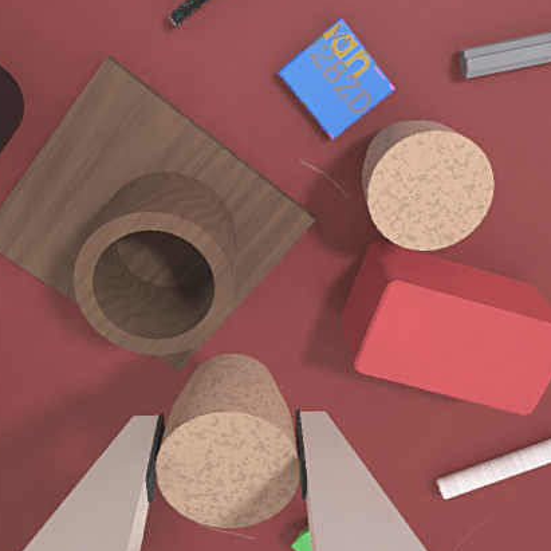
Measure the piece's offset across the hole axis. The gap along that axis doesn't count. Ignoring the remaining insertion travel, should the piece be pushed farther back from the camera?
No.
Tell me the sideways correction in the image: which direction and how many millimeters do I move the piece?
Left, 23.0 mm
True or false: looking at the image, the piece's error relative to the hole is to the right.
True
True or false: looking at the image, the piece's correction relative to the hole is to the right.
False
